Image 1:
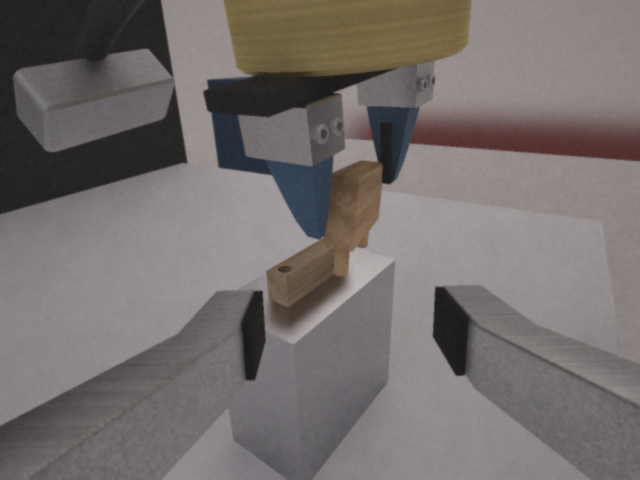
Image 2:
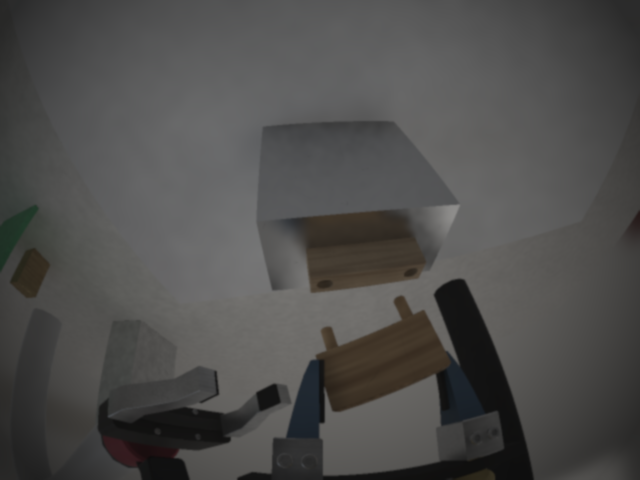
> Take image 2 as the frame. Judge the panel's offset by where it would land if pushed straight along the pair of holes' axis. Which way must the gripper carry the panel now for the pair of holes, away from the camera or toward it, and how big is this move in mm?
Toward the camera, 22.5 mm.
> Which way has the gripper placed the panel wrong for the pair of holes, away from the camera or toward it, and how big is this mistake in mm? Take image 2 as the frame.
Away from the camera, 22.5 mm.
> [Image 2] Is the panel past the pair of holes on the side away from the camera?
Yes
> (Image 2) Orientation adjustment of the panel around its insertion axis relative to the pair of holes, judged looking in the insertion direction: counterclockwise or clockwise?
clockwise
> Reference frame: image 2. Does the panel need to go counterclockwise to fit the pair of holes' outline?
No
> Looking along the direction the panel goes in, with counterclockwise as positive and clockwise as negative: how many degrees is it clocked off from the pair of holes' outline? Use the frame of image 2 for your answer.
18°
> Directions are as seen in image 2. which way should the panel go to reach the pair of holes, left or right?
right
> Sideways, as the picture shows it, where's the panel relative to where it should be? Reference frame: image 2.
Too far left
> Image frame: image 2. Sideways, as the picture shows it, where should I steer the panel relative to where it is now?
Further right
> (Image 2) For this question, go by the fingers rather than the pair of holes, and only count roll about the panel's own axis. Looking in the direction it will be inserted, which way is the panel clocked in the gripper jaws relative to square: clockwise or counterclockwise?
Counterclockwise
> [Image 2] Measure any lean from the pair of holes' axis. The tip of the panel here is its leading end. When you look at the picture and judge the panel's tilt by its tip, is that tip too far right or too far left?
The tip is too far left.
